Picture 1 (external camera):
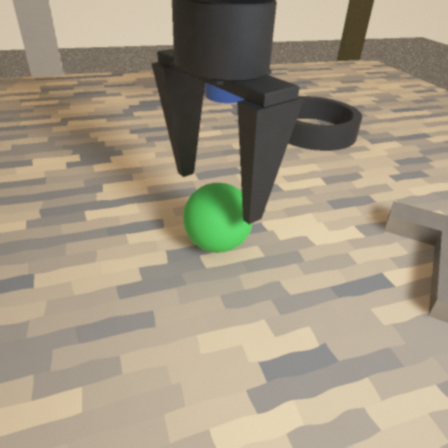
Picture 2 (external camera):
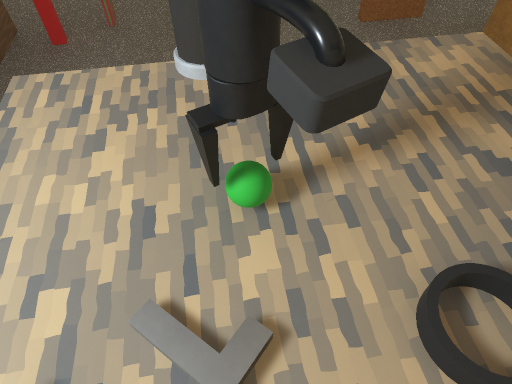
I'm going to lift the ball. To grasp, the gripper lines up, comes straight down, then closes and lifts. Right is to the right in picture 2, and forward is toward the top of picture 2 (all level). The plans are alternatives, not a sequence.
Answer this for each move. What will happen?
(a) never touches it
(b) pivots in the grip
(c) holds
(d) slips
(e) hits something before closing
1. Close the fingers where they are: d
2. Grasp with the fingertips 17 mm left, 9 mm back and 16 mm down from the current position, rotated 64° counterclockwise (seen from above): d
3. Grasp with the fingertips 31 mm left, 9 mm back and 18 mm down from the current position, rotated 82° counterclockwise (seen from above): a
